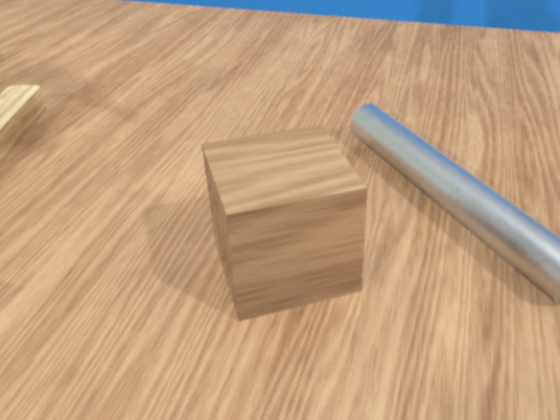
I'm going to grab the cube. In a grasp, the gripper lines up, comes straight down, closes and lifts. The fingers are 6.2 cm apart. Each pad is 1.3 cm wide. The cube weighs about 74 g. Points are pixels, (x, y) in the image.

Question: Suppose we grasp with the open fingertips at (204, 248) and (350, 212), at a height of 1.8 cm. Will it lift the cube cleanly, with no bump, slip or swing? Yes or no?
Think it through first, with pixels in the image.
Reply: Way in: clear.
The fingers overlap it by 3.2 cm from their tips.
Width at the pads: 5.0 cm
Once gripped, the pads press on it head-on.
Weight: about 74 g
Center of mass: (282, 217), 0.2 cm horizontally from the middle of where it's gripped
The pads can hold that.
Answer: Yes
